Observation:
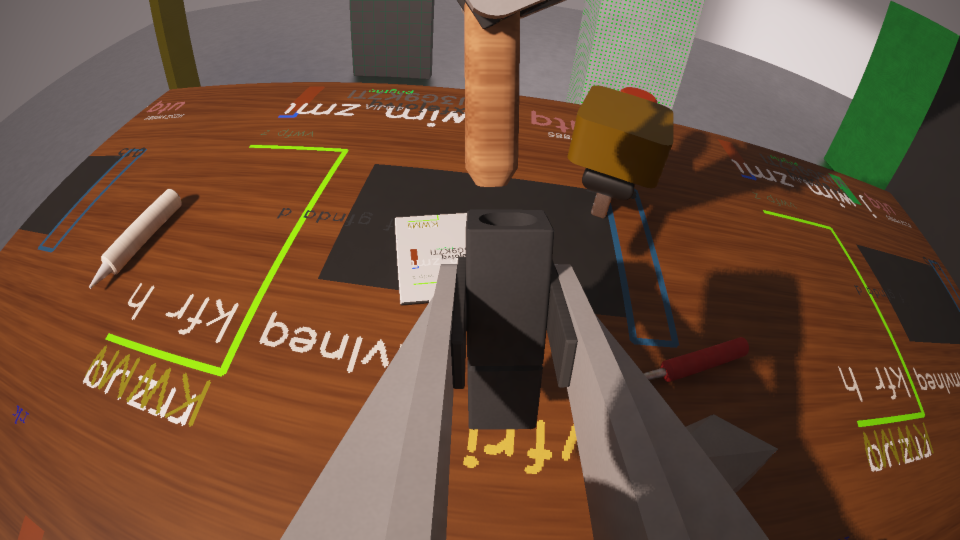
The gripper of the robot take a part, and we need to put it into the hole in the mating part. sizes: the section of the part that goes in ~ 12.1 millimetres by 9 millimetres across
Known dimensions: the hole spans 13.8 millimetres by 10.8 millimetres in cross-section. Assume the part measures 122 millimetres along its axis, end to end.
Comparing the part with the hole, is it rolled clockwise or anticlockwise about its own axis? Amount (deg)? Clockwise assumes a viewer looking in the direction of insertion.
8 deg anticlockwise
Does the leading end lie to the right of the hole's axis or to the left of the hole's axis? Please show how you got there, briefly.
Leading end at (491, 184), hole at (508, 218)
Gap along the axis ≈ 8.0 mm
Pushed straight in, it lands at (491, 217)
Its miss has a component of 16.9 px to the left
Scale that way ≈ 4.25 px/mm
Offset = 16.9 / 4.25 = 4.0 mm
Answer: left
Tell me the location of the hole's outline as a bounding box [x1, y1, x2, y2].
[478, 212, 537, 225]
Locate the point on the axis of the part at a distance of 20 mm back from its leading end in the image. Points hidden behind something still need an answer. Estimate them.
(492, 97)
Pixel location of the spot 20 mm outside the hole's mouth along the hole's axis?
(509, 133)
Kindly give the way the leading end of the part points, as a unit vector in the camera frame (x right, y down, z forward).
[0.00, 0.92, 0.40]
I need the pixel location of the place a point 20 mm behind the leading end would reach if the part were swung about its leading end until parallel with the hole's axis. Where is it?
(492, 97)
